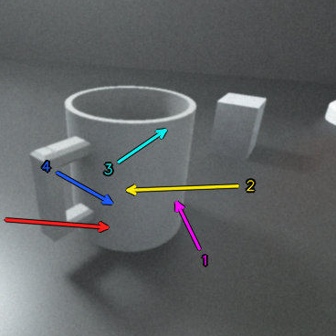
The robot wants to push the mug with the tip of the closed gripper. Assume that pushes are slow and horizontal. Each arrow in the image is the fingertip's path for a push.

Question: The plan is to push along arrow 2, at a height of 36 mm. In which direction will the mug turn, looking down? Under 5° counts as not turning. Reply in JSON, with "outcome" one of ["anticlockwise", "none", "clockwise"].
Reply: {"outcome": "clockwise"}
